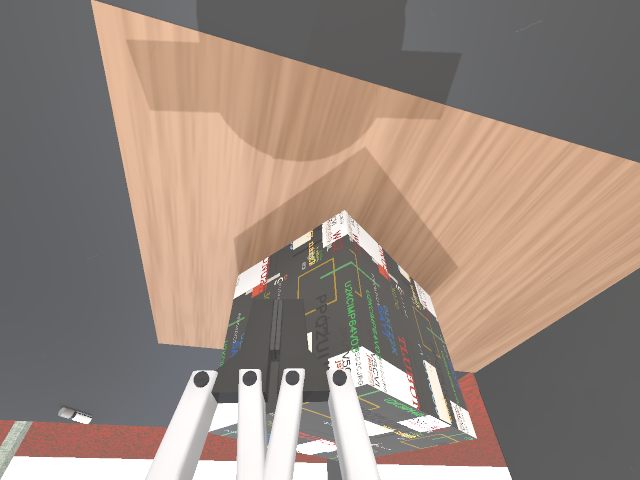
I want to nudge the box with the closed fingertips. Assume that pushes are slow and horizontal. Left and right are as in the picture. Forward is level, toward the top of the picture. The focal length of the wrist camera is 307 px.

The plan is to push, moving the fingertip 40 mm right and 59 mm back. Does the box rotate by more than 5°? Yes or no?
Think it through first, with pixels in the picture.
The push goes from (279, 306) to (362, 364).
In the picture, it goes mostly right.
The center of mass is at (344, 348). Projected to the push's height, it's at (347, 383).
The push's line passes above the center of mass.
Pushing right, above the center of mass, turns it clockwise.
Answer: Yes

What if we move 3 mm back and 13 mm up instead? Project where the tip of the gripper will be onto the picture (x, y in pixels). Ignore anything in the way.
(277, 340)

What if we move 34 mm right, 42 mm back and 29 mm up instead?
(361, 415)

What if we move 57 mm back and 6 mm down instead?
(289, 354)

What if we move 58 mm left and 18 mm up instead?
(116, 353)

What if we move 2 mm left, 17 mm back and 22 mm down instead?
(280, 287)

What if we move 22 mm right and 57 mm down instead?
(327, 213)

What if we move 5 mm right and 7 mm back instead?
(292, 315)

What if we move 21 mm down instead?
(282, 265)
